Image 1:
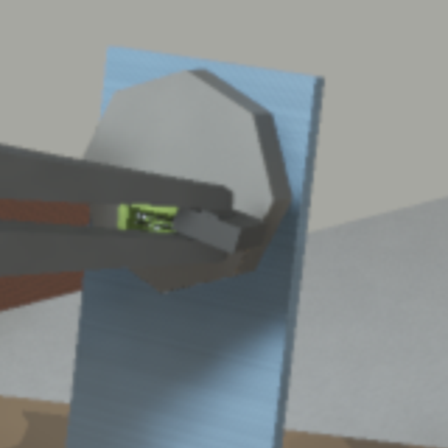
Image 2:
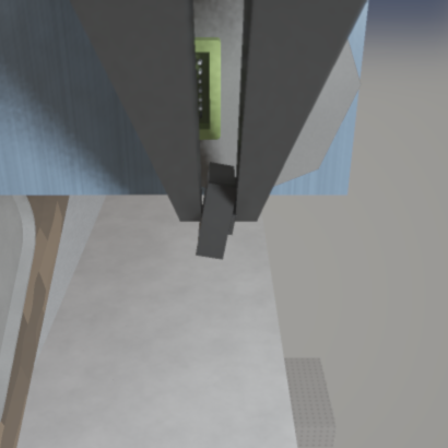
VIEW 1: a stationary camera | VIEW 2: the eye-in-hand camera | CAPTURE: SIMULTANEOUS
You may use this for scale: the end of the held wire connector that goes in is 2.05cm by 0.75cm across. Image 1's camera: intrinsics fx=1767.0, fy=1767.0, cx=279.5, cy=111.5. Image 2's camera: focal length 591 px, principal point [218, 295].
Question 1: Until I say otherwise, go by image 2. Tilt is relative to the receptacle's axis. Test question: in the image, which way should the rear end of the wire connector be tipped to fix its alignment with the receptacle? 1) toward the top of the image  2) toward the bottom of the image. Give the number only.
1
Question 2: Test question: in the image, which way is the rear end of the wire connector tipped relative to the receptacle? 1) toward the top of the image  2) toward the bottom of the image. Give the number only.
2
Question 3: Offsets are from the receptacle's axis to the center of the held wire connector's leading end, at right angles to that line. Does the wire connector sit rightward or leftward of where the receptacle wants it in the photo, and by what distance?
Rightward, 5.9 mm
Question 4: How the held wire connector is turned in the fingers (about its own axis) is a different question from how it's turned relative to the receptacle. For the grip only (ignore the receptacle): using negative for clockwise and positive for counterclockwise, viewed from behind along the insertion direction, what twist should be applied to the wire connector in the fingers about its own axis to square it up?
10°
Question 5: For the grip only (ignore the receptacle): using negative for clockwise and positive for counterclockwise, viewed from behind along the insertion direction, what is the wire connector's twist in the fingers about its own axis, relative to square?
-10°
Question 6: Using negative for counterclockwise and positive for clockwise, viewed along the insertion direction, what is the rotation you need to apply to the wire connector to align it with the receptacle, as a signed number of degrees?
-10°
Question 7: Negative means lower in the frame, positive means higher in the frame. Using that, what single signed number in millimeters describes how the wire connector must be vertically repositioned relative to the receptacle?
+30.4 mm
